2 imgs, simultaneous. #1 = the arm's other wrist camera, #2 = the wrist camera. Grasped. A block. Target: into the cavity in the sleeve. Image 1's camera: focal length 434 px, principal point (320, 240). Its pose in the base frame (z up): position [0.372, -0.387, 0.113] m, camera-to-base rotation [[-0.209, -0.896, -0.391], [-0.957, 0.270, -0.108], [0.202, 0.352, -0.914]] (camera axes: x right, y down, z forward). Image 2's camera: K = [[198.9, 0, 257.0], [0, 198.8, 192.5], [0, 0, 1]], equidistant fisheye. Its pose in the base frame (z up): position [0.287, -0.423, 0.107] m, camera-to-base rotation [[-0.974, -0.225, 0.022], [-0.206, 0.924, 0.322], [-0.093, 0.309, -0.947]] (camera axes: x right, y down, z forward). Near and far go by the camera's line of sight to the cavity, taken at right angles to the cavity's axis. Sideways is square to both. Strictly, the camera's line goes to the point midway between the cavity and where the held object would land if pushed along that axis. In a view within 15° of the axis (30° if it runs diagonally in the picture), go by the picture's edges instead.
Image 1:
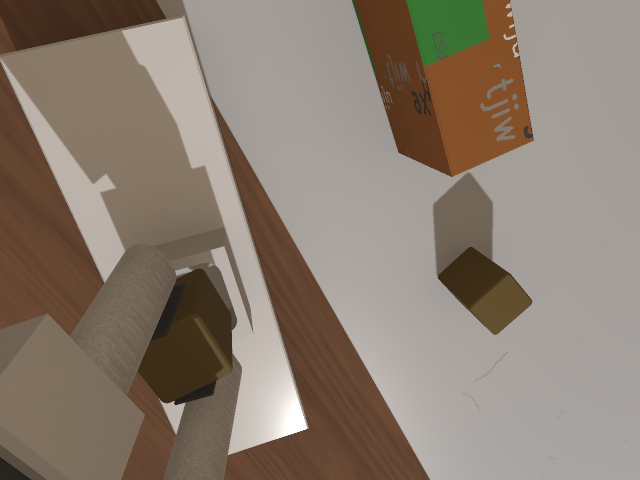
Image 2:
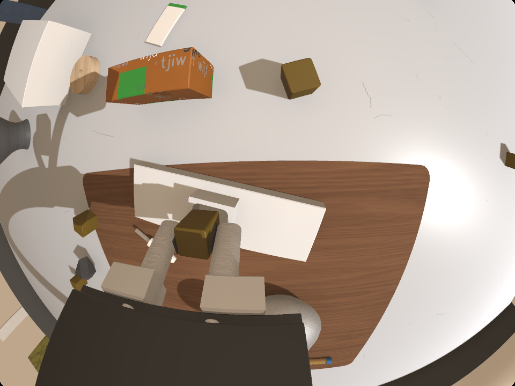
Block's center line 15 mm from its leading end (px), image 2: (197, 234)
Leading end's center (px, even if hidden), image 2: (206, 223)
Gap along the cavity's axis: 2 mm
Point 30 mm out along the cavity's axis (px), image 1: (177, 375)
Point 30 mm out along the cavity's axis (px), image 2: (190, 249)
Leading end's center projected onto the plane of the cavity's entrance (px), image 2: (206, 221)
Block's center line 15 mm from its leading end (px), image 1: (183, 336)
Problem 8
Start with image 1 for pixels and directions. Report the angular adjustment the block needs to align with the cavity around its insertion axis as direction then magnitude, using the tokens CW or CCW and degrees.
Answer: CW 11
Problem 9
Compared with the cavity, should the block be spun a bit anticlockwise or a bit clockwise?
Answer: clockwise
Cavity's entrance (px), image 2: (208, 223)
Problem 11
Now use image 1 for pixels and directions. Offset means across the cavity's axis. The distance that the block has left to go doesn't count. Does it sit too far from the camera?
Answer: No.
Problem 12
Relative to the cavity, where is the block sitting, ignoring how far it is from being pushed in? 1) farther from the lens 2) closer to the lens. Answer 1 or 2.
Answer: 2
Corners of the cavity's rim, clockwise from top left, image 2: (192, 201), (229, 211), (223, 242), (190, 233)
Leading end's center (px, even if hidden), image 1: (188, 306)
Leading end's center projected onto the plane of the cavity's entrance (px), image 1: (188, 303)
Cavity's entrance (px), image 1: (188, 307)
